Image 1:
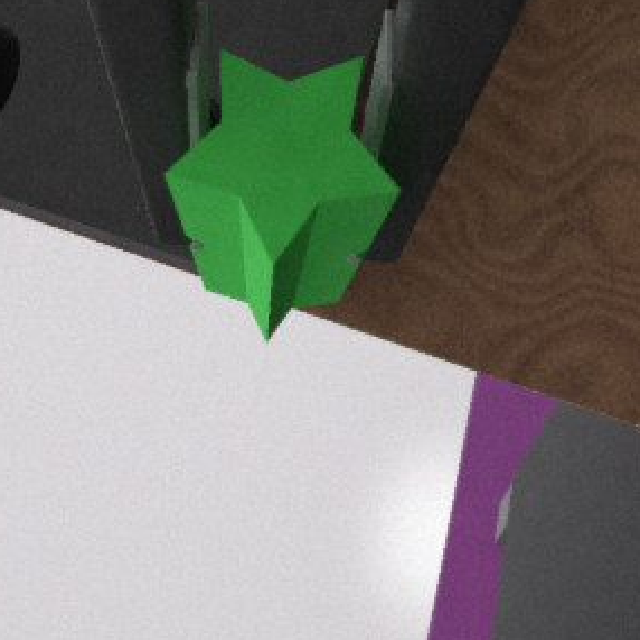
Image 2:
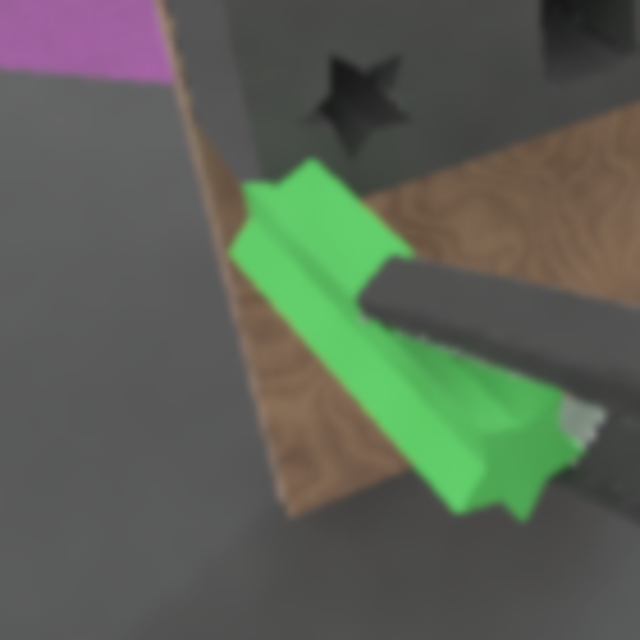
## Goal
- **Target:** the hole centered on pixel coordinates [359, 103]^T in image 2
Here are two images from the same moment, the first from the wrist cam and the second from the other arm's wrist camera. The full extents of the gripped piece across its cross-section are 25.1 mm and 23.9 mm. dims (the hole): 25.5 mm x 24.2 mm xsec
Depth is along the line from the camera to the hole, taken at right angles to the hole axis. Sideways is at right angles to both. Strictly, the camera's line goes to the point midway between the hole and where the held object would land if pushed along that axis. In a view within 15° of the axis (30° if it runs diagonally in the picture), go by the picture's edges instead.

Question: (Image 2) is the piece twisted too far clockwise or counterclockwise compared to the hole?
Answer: counterclockwise
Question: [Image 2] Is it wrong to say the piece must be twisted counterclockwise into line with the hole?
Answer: Yes
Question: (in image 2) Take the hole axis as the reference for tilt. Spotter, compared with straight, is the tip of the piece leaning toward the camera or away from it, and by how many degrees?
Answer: Toward the camera, 4°
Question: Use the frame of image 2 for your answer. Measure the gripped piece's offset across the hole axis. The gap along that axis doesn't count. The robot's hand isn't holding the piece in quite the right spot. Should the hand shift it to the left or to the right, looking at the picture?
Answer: It should shift it to the right.
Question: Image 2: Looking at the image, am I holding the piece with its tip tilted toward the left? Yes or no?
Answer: Yes
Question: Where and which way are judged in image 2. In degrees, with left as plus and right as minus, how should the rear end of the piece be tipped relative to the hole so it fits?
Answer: +5°
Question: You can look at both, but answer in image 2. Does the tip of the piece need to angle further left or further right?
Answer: Further right
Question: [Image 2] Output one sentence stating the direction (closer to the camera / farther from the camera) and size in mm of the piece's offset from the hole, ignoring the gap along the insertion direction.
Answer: The piece is 7.8 mm farther from the camera.
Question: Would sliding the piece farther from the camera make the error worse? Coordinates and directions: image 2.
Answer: Yes
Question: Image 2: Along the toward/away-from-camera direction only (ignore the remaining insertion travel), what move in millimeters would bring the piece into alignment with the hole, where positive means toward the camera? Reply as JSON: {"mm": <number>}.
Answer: {"mm": 7.8}
